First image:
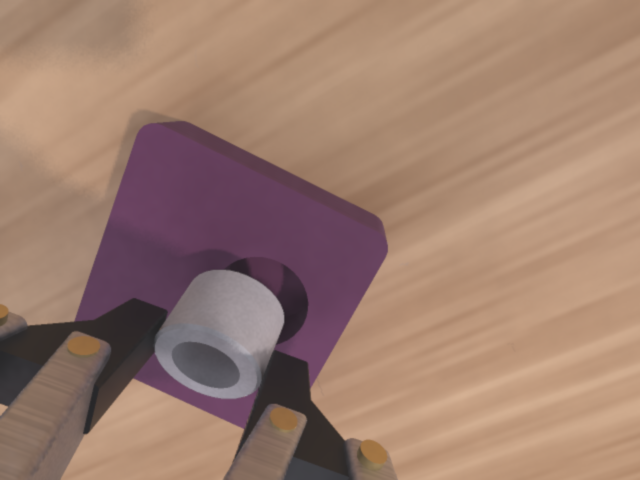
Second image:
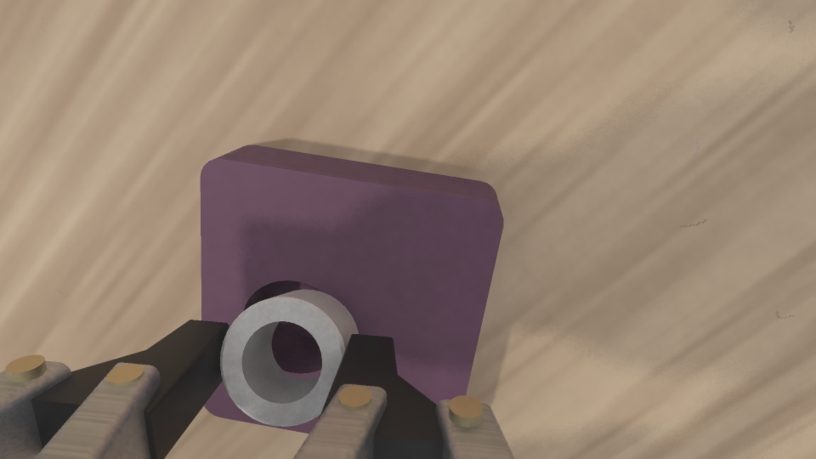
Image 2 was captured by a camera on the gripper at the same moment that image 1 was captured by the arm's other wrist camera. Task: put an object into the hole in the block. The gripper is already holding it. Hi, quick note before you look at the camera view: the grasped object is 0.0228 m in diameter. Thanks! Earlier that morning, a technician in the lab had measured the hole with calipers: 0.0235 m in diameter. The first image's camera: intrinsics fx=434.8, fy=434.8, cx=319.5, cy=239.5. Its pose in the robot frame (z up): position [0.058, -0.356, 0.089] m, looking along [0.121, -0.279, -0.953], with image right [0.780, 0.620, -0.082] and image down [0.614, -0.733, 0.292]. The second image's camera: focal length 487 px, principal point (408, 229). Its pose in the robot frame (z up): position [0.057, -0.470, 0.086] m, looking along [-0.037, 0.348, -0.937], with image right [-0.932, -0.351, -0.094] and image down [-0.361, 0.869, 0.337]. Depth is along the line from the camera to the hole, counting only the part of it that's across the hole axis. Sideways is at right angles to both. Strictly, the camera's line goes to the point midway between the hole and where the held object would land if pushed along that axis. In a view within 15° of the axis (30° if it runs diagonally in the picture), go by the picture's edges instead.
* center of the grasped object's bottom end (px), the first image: (235, 308)
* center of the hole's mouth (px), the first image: (259, 303)
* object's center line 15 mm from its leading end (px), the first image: (207, 362)
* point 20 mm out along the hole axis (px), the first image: (237, 347)
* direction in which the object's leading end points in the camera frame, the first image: [0.22, -0.60, 0.77]
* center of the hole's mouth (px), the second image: (293, 328)
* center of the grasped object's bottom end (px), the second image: (305, 344)
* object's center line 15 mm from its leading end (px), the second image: (283, 361)
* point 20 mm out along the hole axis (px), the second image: (259, 386)
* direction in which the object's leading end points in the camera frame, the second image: [0.05, 0.04, 1.00]
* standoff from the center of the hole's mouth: 5.8 mm
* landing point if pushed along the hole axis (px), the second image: (313, 329)
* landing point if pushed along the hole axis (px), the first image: (242, 297)
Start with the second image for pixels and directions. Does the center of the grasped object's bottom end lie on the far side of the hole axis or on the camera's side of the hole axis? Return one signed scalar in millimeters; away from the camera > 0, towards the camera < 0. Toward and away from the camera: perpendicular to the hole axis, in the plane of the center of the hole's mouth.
-2.2
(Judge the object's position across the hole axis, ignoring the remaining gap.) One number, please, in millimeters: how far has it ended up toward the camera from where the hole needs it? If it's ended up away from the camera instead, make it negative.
+2.2 mm
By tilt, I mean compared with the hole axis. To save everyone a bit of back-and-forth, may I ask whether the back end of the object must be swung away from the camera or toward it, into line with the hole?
Away
